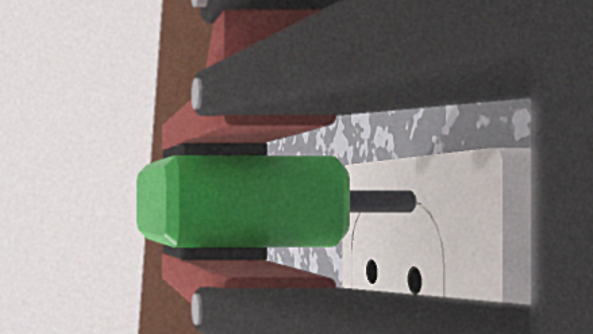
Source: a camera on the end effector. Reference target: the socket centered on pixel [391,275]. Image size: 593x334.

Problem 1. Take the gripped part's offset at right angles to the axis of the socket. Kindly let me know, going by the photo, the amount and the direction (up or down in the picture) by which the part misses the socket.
Up, 15.6 mm
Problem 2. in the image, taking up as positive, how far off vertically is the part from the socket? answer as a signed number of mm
+15.6 mm
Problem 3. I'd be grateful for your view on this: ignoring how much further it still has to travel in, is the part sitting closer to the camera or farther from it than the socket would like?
closer
